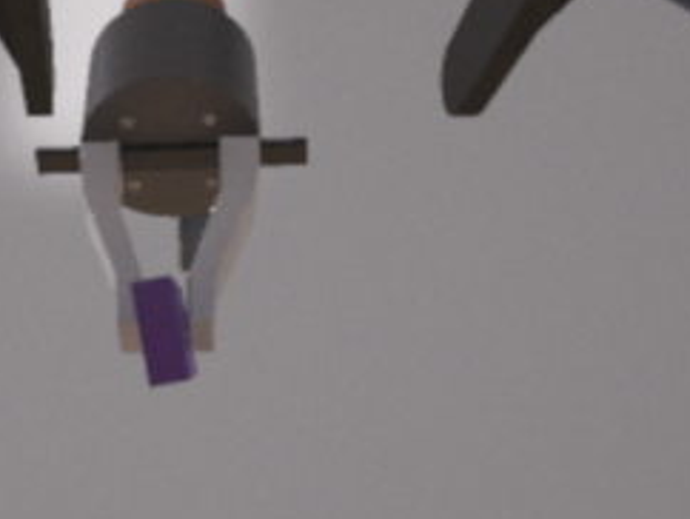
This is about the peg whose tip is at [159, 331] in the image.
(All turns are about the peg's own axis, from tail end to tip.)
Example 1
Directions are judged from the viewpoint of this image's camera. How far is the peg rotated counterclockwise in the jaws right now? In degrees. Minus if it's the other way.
9

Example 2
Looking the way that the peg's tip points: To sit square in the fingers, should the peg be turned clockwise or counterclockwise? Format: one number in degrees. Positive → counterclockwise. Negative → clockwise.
9

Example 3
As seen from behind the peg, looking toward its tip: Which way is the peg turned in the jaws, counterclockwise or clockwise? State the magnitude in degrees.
Clockwise, 9°
